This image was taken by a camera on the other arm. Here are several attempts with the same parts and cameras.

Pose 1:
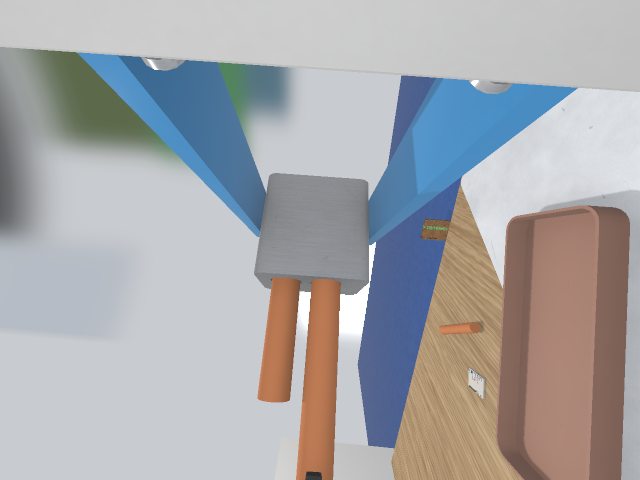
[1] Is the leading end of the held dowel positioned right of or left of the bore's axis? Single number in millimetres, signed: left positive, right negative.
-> -0.2
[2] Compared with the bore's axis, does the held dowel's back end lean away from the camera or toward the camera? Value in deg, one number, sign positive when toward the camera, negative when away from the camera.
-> 0
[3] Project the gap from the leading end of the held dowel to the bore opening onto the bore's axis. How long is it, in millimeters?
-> 0.2 mm

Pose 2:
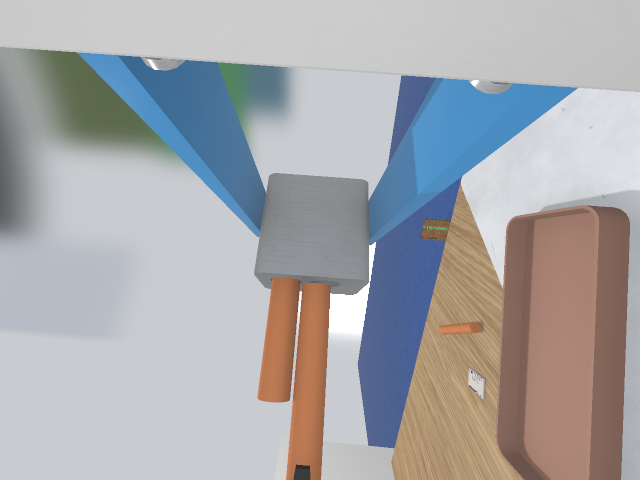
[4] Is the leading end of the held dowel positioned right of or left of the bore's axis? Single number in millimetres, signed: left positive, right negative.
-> 4.3
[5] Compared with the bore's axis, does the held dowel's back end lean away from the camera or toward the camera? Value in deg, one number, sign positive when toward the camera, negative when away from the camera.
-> -3
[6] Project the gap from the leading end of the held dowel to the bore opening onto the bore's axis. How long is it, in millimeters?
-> 1.2 mm

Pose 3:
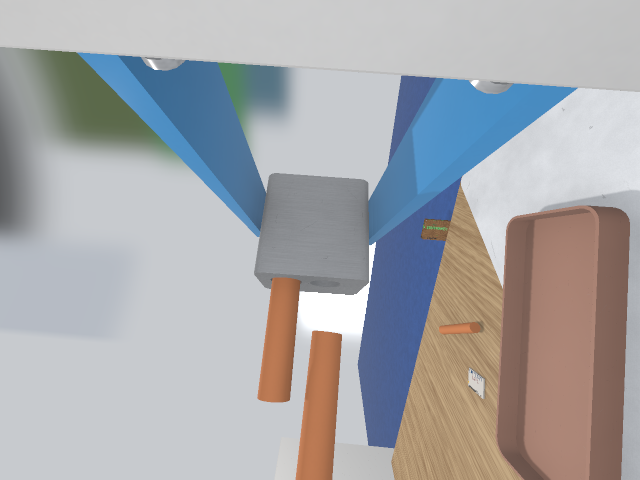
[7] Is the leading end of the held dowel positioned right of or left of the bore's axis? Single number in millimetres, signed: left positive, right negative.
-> -1.8
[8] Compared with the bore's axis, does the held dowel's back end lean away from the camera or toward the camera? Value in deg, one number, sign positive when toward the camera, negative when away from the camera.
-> 3
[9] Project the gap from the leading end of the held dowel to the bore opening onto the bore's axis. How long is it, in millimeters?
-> 22.2 mm

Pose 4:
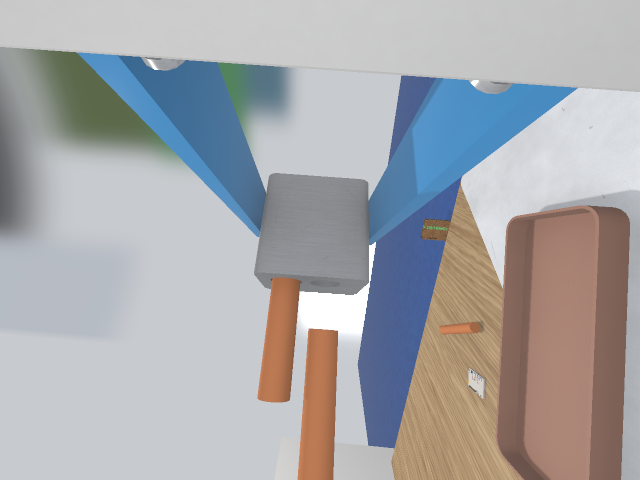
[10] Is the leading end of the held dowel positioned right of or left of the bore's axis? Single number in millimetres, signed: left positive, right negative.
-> 0.0
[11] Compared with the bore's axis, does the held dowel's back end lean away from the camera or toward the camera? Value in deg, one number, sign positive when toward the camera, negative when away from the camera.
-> 0
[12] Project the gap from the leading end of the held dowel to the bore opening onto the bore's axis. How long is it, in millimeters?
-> 21.0 mm

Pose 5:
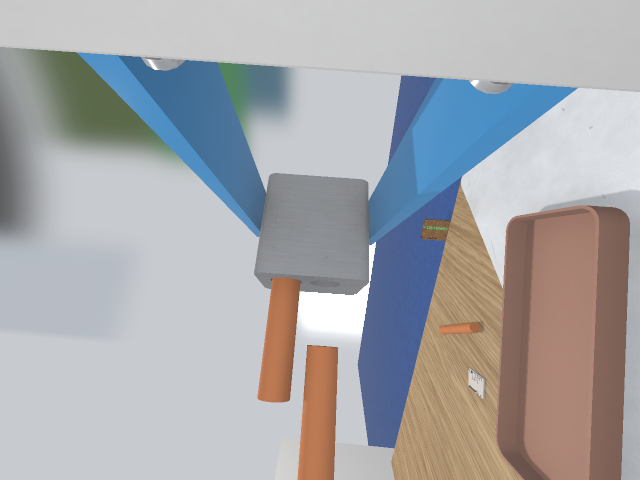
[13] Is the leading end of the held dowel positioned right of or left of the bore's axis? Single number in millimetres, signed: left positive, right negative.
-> -0.1
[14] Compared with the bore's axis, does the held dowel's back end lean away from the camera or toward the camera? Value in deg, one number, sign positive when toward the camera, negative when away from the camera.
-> 0
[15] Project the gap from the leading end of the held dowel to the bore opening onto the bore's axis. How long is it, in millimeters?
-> 27.8 mm

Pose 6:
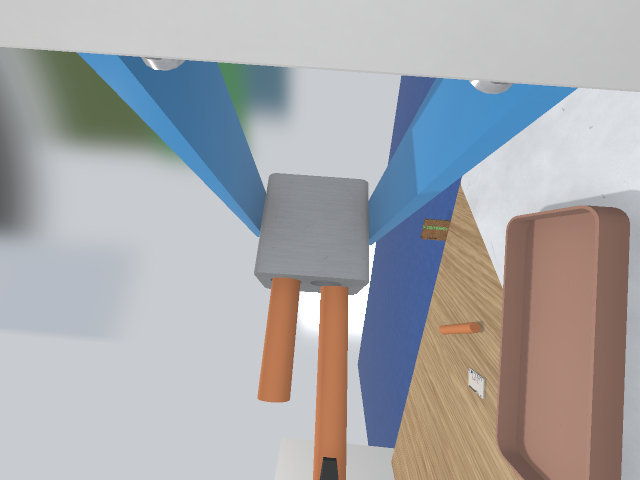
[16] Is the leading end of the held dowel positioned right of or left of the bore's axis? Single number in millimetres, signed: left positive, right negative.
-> -4.4
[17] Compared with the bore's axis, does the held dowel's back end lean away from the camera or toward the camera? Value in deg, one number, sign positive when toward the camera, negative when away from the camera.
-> -6
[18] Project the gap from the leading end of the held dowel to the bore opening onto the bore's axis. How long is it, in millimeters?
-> 0.9 mm

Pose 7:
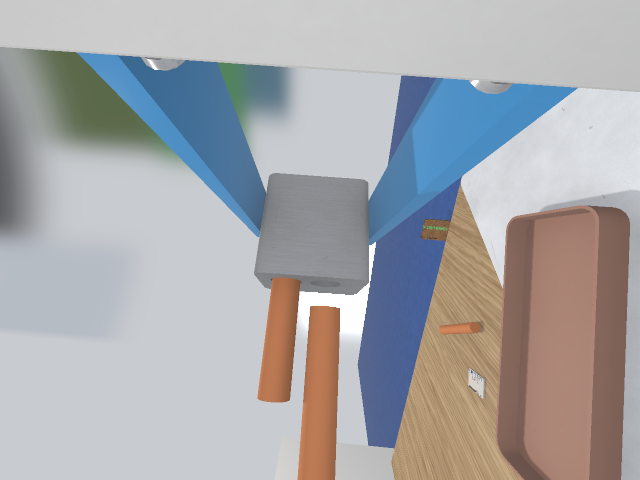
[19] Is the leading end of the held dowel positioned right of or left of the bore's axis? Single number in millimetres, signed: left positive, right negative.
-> -0.3
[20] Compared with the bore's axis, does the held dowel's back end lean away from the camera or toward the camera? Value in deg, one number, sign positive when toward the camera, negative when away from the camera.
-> 0
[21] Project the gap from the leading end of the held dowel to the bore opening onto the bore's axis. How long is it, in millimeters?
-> 11.9 mm

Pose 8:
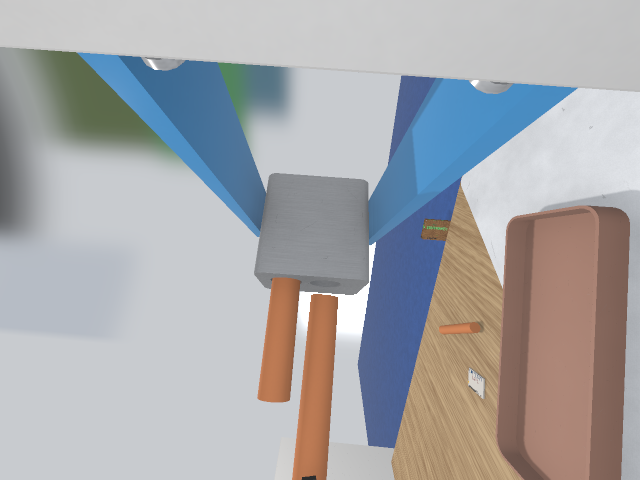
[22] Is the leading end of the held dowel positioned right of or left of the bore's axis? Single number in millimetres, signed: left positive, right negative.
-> 0.2
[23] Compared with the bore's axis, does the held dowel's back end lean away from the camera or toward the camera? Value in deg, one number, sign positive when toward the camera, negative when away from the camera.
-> -1
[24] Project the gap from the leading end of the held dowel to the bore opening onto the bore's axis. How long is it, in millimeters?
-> 5.4 mm
